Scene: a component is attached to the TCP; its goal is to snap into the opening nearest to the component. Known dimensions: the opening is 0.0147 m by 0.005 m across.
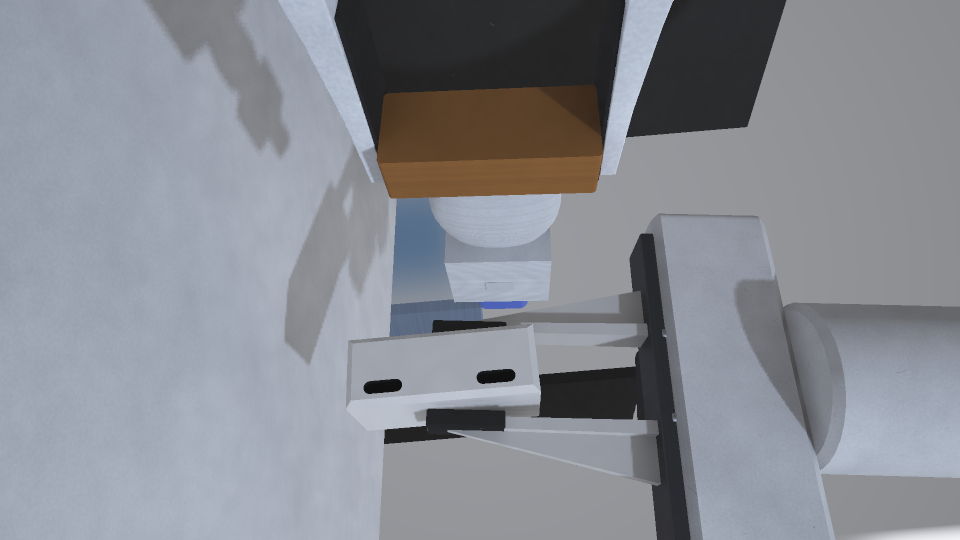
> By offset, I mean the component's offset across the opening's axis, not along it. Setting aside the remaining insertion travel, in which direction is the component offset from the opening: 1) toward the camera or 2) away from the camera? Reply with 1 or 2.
2
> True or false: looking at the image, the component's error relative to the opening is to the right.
True
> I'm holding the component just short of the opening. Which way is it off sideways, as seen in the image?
Right.
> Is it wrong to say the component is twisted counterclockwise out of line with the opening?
Yes
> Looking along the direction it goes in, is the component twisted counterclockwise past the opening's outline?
No.
